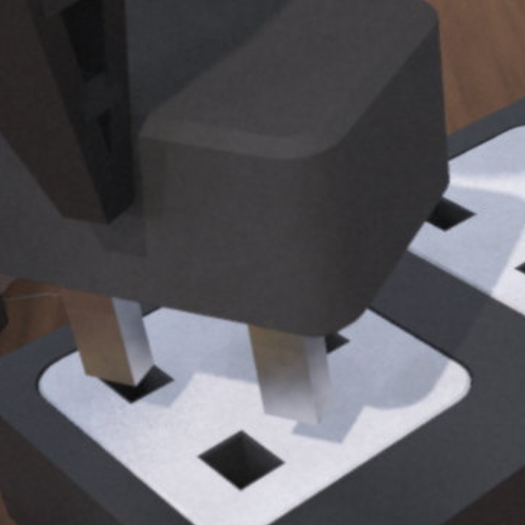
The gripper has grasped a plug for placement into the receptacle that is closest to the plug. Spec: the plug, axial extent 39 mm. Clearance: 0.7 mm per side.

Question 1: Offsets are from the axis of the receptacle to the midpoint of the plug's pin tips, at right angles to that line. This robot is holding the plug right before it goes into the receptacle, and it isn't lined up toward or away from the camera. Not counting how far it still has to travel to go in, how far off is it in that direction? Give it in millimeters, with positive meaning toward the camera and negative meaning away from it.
+2.4 mm
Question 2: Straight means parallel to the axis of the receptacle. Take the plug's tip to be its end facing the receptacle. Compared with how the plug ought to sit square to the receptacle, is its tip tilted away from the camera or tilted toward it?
Away from the camera
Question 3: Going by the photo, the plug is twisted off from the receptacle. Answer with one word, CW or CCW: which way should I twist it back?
CW
